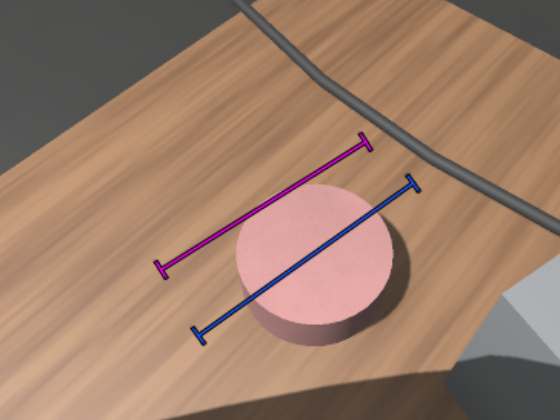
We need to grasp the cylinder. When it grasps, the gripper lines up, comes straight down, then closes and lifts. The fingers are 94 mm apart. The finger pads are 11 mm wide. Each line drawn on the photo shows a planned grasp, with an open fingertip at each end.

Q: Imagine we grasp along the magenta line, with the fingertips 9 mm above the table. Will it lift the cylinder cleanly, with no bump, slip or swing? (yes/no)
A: no
